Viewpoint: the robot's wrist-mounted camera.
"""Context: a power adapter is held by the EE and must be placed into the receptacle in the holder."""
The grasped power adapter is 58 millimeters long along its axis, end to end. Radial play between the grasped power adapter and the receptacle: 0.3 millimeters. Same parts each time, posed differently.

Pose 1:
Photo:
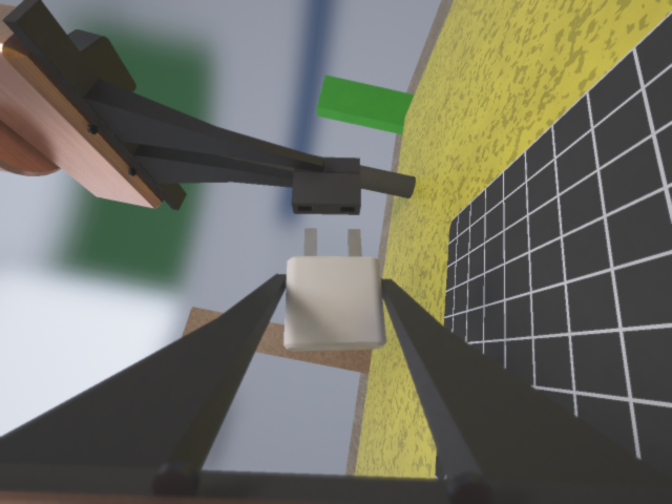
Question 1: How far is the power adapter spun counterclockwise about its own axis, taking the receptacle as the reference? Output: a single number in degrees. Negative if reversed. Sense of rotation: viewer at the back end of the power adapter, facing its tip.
-2.7
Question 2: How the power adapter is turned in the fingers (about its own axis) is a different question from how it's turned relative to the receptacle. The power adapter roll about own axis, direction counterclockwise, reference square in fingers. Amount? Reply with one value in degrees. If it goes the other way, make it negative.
-2.7
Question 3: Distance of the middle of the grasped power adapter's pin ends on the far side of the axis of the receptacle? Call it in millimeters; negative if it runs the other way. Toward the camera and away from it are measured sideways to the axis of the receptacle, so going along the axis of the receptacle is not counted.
2.9
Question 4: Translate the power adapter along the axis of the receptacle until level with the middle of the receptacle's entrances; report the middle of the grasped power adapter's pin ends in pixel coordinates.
(332, 212)
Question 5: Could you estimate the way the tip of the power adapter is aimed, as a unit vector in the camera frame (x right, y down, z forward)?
[-0.03, -0.91, 0.41]
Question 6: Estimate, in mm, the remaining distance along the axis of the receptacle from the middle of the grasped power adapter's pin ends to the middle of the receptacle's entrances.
10.5 mm

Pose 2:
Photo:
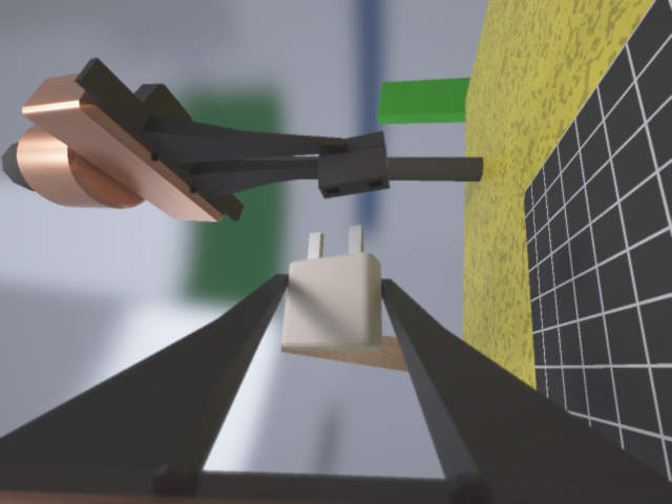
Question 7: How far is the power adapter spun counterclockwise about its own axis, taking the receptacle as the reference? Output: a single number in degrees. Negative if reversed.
7.6
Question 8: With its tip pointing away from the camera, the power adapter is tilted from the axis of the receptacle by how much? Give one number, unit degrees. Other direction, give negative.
-1.8
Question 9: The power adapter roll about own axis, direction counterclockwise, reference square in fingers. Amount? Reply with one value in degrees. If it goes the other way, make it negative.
24.5
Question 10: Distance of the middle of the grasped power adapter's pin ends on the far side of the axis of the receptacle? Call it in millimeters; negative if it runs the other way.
10.0
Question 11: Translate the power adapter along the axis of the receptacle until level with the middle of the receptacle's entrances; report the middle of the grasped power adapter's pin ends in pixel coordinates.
(336, 199)
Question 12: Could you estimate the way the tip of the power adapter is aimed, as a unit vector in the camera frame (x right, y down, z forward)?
[0.04, -0.91, 0.41]
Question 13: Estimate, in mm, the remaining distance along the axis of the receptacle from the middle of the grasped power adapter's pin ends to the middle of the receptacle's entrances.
18.8 mm

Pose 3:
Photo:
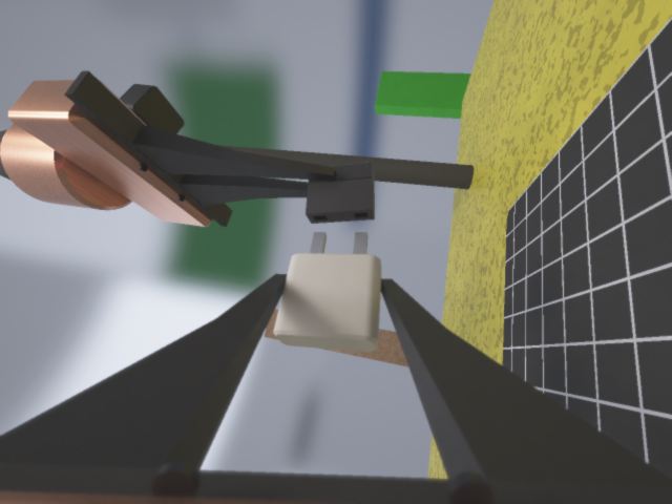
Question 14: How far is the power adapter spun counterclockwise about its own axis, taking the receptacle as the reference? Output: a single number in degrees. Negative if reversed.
-2.5
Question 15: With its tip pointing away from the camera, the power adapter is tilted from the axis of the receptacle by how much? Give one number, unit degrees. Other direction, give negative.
10.6
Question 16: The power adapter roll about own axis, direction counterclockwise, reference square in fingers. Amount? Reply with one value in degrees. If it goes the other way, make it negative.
10.6
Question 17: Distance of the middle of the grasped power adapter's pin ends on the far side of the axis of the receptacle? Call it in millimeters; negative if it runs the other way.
3.6
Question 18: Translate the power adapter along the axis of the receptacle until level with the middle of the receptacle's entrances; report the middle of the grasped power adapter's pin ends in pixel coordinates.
(341, 220)
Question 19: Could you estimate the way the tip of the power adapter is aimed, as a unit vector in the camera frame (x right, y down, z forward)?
[0.12, -0.82, 0.56]
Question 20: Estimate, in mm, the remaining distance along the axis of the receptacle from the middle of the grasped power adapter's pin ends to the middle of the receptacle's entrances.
8.0 mm

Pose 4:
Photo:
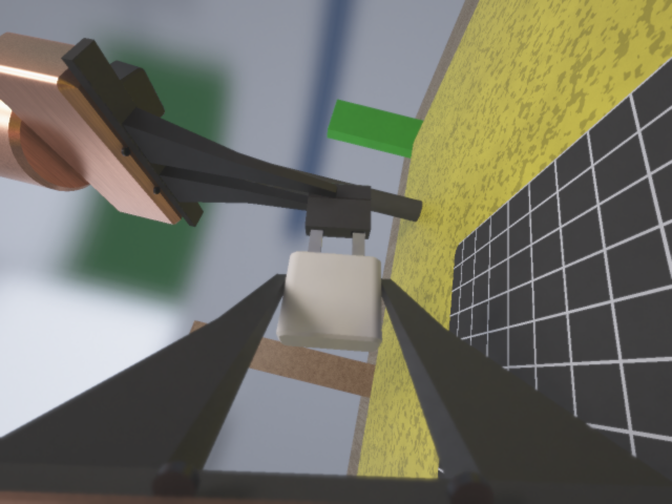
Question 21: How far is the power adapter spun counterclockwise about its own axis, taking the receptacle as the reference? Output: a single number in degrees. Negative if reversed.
0.0
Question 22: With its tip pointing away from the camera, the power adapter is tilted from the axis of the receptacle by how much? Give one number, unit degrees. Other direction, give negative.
6.1
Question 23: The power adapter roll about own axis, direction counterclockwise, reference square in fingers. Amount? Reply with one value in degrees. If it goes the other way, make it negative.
-0.2
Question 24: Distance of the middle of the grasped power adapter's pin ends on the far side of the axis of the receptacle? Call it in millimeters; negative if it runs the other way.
-5.5
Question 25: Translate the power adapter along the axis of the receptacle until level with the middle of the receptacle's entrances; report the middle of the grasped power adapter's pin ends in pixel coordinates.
(338, 227)
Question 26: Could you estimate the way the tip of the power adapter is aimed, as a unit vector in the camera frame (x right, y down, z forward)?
[0.06, -0.83, 0.56]
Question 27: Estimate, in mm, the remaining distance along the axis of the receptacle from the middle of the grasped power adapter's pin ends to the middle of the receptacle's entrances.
3.4 mm

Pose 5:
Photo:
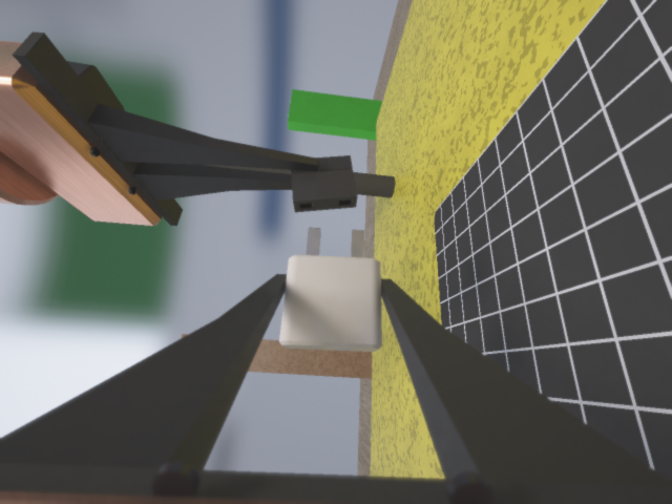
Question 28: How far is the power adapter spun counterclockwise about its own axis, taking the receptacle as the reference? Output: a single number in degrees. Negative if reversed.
0.0
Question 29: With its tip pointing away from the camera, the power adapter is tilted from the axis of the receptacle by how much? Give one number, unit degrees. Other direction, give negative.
-1.4
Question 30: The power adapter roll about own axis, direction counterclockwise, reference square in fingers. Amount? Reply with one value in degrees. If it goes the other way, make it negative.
0.0
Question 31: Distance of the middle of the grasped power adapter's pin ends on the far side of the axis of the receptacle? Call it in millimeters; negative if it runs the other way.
-5.6
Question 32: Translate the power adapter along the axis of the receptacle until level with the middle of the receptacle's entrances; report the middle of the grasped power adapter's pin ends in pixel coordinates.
(332, 198)
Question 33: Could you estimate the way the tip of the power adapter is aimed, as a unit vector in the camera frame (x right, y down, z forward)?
[0.04, -0.91, 0.41]
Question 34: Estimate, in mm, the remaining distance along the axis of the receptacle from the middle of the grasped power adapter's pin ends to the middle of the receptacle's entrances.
19.9 mm
